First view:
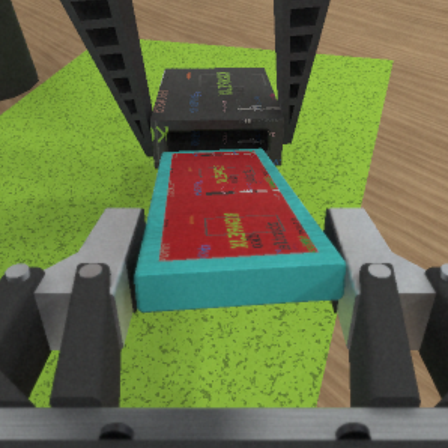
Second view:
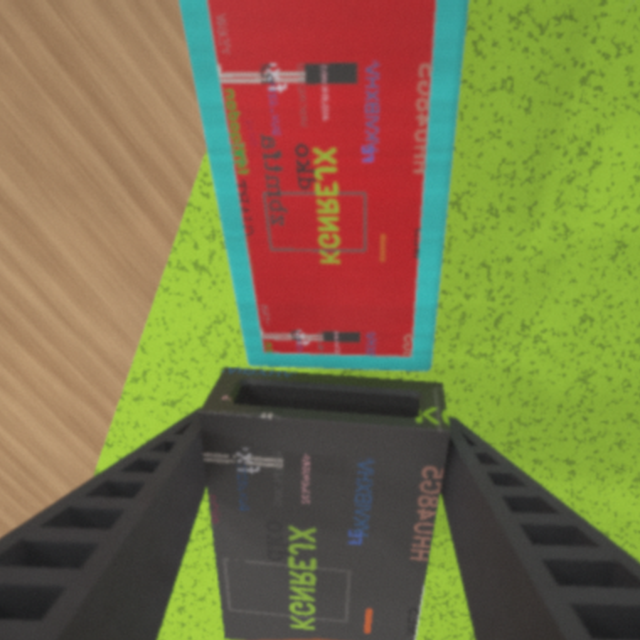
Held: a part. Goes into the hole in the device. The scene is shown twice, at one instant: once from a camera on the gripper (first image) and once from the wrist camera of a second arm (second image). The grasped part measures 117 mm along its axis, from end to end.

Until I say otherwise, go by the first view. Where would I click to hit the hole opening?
x=217, y=143

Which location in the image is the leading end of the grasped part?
x=213, y=160

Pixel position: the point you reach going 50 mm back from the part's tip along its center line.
x=221, y=194

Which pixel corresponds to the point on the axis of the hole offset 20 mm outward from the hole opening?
x=218, y=162

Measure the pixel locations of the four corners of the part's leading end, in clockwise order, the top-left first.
x=163, y=153, x=261, y=149, x=261, y=167, x=164, y=171

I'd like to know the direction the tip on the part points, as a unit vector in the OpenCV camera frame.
[-0.10, -0.31, 0.94]

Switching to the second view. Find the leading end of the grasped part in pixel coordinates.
x=339, y=358

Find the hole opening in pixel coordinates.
x=327, y=397

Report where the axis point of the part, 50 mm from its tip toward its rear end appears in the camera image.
x=330, y=153

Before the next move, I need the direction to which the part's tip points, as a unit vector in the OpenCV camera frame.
[0.04, 0.73, 0.69]

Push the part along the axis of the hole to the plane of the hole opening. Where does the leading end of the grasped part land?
x=338, y=388

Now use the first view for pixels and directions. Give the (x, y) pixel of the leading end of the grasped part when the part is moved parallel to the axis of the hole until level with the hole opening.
x=213, y=152

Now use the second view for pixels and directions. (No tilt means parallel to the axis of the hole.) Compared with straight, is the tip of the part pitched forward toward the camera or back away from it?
The tip is pitched back away from the camera.

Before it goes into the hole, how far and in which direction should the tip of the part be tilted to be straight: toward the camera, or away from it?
12° toward the camera

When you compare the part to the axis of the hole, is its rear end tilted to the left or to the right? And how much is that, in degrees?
left, 4 degrees

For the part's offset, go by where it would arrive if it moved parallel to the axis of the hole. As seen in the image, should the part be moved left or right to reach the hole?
Left

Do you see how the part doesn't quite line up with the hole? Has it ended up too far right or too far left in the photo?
It's ended up too far right.

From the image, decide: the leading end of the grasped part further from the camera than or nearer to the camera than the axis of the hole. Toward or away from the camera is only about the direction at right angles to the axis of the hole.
further

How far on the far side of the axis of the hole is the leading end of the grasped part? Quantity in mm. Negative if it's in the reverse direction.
4

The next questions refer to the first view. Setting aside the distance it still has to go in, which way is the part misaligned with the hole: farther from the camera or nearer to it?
Farther

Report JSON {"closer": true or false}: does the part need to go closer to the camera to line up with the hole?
{"closer": true}
